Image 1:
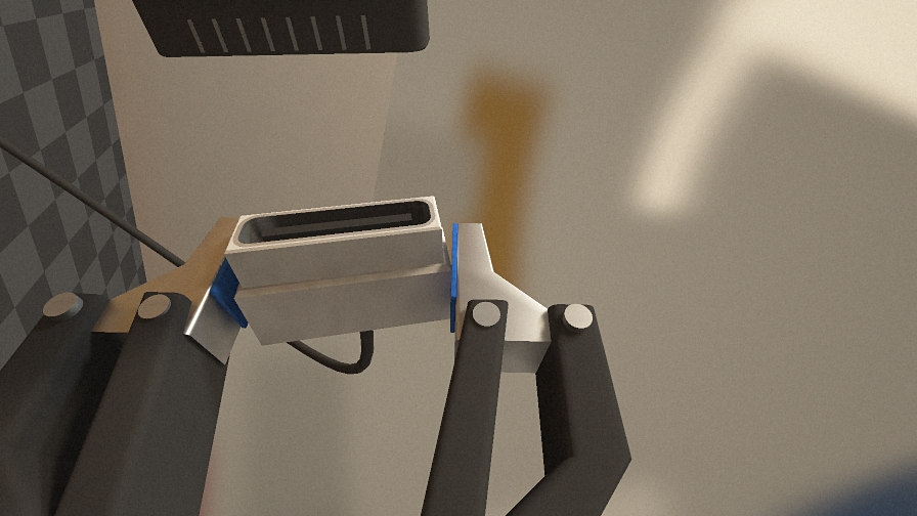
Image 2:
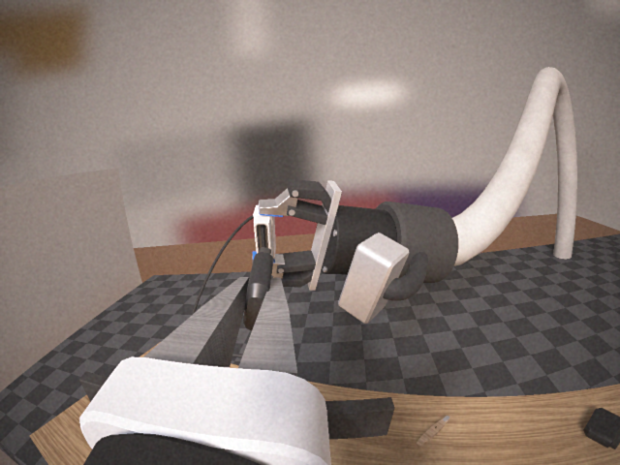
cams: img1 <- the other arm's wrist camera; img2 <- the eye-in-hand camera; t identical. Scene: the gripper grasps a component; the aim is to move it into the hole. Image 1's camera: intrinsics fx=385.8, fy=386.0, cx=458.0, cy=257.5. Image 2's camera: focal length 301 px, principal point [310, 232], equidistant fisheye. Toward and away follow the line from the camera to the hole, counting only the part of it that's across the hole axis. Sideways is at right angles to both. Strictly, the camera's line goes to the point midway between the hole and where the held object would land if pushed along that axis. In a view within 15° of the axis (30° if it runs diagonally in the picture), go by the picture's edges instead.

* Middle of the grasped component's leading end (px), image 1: [297, 47]
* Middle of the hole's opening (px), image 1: [337, 221]
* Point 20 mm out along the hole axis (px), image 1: [309, 114]
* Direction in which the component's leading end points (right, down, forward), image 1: [0.03, 0.74, 0.67]
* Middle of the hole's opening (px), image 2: [262, 244]
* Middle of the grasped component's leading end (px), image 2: [262, 267]
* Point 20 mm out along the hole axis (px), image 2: [259, 260]
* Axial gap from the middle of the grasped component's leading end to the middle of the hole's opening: 29.9 mm
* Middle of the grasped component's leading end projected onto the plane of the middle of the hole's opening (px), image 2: [267, 242]
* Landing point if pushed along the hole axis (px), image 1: [345, 230]

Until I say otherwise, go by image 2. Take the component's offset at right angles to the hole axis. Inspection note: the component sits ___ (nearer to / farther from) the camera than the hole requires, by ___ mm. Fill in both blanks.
Nearer to, 2.2 mm

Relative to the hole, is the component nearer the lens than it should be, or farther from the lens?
Nearer

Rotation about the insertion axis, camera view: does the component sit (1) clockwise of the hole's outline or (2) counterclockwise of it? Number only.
1

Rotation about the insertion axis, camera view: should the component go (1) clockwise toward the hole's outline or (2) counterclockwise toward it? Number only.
2

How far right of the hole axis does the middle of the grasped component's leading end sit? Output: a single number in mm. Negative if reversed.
+2.8

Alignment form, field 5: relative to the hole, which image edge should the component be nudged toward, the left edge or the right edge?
Left edge

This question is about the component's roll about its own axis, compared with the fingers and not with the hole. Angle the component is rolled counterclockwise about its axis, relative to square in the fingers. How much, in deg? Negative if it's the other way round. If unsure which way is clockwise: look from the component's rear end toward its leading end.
-12

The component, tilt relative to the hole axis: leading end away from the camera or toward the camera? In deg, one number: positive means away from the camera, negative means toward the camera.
-1
